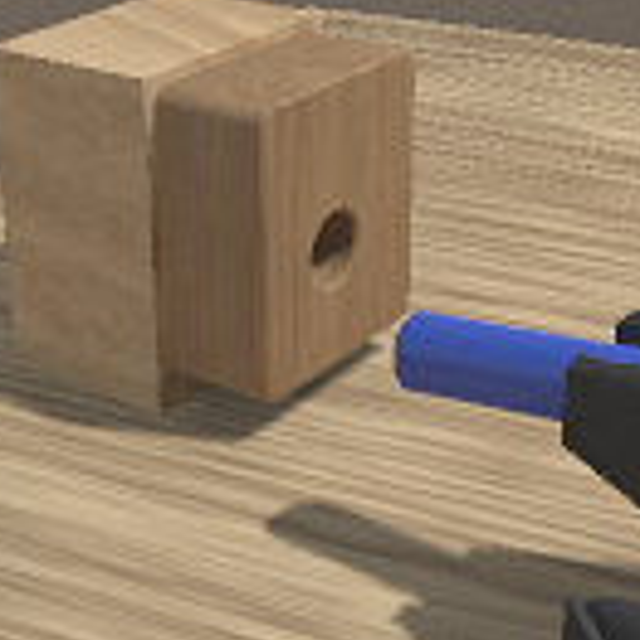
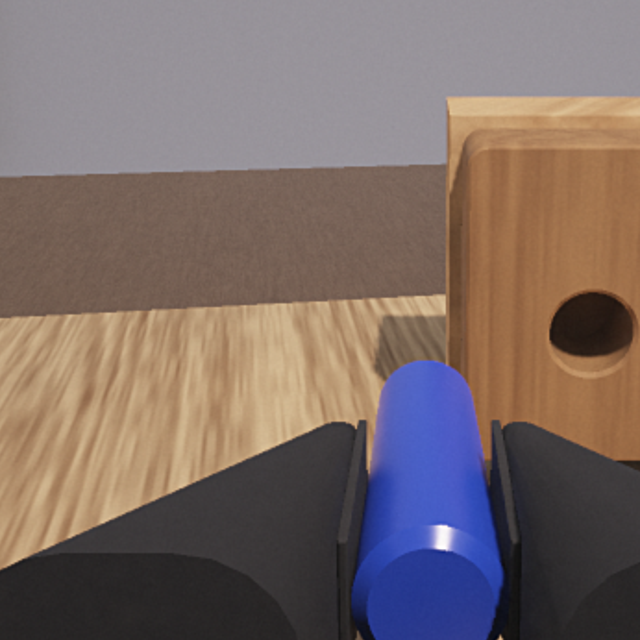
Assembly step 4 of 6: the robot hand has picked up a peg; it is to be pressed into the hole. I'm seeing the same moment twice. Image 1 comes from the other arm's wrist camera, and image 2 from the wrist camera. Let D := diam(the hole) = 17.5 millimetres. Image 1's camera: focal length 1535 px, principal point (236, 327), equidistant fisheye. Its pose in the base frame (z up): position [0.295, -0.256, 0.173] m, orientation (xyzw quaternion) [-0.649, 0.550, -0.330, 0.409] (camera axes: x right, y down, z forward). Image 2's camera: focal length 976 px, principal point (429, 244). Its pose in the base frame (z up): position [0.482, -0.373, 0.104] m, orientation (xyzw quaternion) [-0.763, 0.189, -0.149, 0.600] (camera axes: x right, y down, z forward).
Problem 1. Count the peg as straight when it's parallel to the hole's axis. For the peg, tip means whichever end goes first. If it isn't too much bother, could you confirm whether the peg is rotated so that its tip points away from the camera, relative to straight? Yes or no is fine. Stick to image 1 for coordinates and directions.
Yes
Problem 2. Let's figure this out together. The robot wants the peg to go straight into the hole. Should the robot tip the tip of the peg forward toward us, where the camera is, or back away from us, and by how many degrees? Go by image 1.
Forward toward us, 3 degrees.
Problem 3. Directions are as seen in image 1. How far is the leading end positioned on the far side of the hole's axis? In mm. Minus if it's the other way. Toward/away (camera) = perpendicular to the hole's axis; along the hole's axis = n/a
-30.6
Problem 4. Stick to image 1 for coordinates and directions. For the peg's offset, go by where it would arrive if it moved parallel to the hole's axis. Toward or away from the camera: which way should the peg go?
Away from the camera
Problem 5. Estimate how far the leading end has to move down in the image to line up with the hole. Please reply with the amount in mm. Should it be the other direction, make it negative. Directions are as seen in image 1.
-15.3
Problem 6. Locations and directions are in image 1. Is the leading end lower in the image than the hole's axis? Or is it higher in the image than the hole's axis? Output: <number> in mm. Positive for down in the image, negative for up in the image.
15.3
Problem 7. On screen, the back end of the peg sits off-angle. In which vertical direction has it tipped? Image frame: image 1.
Up
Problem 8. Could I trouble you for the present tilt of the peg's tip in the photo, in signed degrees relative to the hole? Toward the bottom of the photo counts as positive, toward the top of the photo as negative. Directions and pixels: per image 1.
+6°
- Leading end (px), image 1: (409, 349)
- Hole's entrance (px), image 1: (335, 249)
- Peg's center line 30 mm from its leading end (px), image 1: (551, 376)
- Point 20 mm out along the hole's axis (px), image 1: (413, 271)
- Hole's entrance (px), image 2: (592, 334)
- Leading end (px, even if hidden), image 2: (425, 403)
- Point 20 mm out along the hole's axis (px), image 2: (609, 369)
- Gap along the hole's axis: 40.5 mm
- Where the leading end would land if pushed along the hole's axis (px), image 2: (426, 325)
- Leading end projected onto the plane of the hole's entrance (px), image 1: (239, 296)
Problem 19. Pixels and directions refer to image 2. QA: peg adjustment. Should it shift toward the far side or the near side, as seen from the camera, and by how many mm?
Far side, 10.2 mm
